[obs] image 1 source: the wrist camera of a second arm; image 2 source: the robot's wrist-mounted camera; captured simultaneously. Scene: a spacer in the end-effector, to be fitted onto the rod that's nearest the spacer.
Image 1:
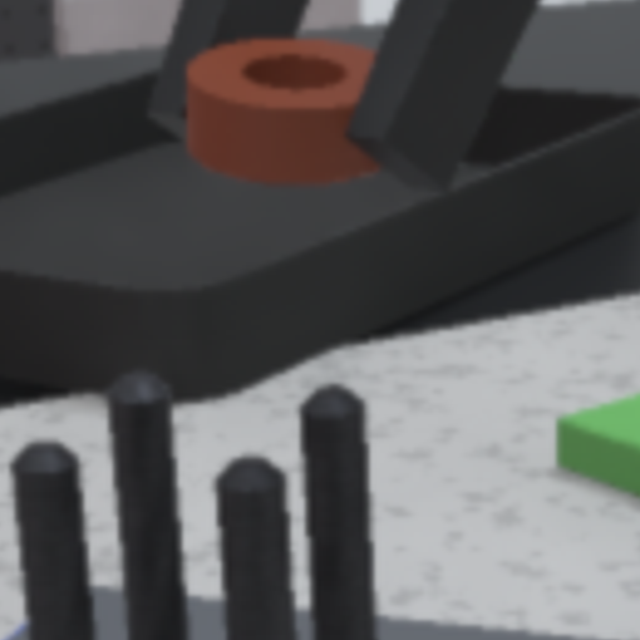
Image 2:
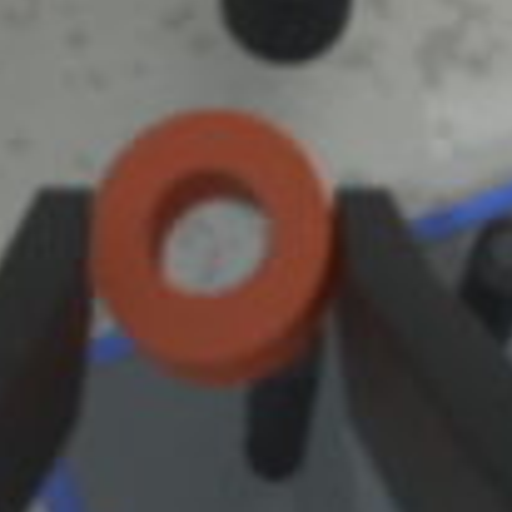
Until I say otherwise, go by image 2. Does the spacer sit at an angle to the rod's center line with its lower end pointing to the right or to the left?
Right

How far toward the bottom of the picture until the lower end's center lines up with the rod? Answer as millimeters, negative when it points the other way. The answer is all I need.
-1.6

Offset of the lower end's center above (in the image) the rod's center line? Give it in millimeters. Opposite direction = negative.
-1.6
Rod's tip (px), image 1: (249, 462)
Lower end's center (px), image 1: (291, 147)
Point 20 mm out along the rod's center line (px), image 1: (235, 253)
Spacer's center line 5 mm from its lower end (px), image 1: (293, 93)
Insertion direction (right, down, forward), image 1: [0.08, 0.94, 0.33]
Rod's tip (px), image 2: (288, 333)
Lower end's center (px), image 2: (221, 260)
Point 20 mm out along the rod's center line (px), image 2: (296, 273)
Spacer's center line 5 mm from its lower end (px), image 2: (210, 238)
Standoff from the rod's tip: 30.0 mm
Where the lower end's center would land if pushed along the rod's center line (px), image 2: (220, 353)
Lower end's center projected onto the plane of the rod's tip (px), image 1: (310, 468)
